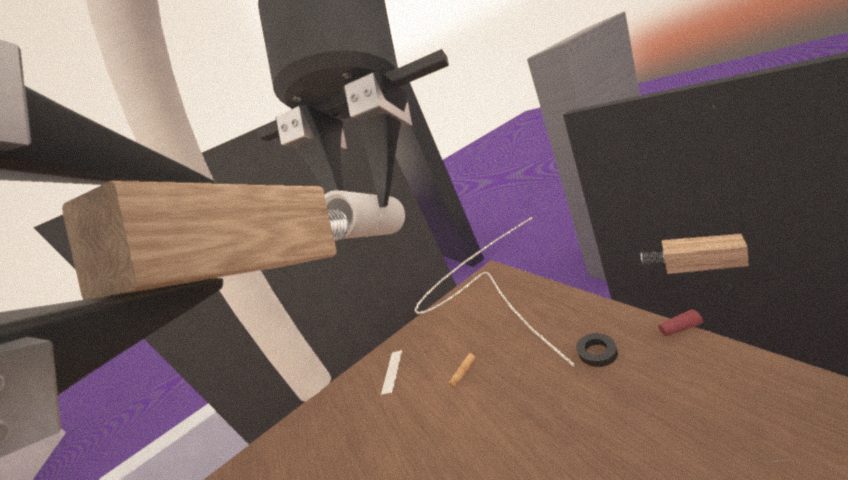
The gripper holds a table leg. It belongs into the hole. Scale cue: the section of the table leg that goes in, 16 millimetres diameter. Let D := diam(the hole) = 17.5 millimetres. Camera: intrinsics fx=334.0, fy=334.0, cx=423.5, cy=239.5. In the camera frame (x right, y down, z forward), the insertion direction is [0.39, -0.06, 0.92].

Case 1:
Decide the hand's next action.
Shift the table leg 4.9 mm up in the image and 0.8 mm away from the camera. Then slide it straight in.
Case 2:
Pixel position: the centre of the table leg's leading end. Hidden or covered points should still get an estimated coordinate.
(336, 224)
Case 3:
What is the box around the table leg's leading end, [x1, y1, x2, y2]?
[324, 210, 348, 239]
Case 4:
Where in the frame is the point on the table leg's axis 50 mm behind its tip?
(250, 231)
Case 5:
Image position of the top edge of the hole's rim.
(335, 197)
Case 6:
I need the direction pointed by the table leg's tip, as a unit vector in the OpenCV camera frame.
[0.38, -0.09, 0.92]
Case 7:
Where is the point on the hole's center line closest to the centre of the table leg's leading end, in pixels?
(334, 215)
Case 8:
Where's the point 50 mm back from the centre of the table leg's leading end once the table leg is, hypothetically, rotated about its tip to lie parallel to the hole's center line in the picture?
(250, 227)
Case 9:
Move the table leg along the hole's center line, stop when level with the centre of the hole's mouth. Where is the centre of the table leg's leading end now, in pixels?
(337, 224)
